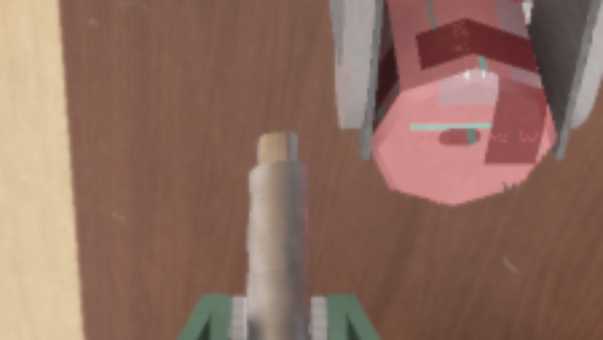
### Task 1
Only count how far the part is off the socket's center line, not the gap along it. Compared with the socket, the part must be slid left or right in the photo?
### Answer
Right
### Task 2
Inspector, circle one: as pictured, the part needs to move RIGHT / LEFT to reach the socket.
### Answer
Right
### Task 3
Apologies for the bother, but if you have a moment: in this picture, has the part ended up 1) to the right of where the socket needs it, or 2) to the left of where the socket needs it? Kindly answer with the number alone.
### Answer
2
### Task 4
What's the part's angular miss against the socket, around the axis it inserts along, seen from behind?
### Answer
11.6 degrees counterclockwise
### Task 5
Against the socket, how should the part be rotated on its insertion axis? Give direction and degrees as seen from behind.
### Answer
Clockwise 11.6°
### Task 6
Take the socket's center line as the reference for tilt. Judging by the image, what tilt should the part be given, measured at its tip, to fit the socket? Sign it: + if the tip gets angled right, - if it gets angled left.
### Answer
-1.8°
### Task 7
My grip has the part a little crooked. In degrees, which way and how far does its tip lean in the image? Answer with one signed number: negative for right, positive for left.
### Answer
-1.8°
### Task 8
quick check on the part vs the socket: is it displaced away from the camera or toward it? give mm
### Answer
toward the camera, 5 mm
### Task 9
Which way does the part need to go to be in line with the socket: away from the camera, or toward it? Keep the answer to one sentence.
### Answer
It needs to go away from the camera.
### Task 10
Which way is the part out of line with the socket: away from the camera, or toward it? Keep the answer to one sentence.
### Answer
It is out of line toward the camera.
